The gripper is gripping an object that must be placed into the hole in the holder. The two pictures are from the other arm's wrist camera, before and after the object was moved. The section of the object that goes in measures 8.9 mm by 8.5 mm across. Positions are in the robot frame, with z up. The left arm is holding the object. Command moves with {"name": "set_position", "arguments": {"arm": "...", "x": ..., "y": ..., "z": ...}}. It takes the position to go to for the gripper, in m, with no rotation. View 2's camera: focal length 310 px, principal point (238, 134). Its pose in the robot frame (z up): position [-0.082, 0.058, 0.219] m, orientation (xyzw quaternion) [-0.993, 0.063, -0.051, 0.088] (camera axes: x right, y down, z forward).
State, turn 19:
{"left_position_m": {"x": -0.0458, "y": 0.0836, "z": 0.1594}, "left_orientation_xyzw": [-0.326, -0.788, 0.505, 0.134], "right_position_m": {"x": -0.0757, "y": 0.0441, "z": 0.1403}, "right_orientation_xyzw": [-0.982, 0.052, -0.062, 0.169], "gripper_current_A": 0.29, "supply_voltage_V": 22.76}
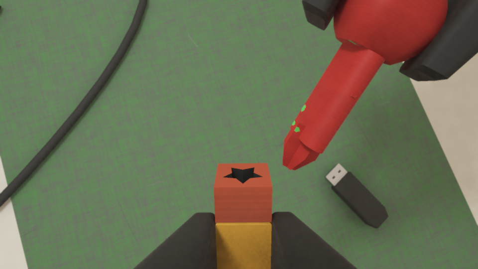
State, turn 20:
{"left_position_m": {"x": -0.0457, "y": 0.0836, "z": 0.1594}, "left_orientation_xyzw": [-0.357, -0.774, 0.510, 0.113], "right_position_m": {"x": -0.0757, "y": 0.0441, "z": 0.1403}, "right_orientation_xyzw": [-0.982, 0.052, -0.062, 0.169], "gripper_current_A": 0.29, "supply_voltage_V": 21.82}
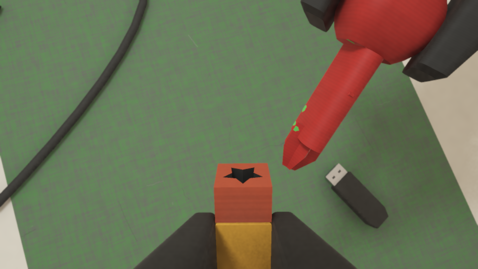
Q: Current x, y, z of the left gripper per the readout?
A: {"x": -0.0457, "y": 0.0836, "z": 0.1594}
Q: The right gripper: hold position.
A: {"name": "set_position", "arguments": {"arm": "right", "x": -0.0757, "y": 0.0441, "z": 0.1403}}
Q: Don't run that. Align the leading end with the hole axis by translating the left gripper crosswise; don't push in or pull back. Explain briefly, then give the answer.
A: Now at {"x": -0.0457, "y": 0.0836, "z": 0.1594}
Move by {"x": -0.0110, "y": 0.0005, "z": 0.0005}
x: -0.0457 - 0.0110 = -0.0567
y: 0.0836 + 0.0005 = 0.0841
z: 0.1594 + 0.0005 = 0.1599
So: {"name": "set_position", "arguments": {"arm": "left", "x": -0.0567, "y": 0.0841, "z": 0.1599}}
